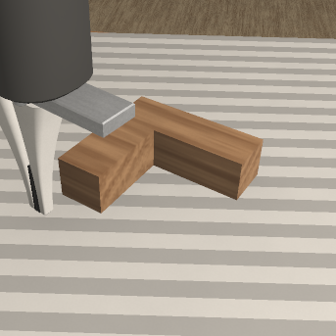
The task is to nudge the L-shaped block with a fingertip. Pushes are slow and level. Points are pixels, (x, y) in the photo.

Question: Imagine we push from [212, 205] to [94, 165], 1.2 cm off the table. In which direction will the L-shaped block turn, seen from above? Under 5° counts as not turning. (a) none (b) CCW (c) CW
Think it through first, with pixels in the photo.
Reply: In the photo, it goes mostly left.
The center of mass is at [157, 151].
The push's line passes below the center of mass.
Pushing left, below the center of mass, turns it clockwise.
Answer: c
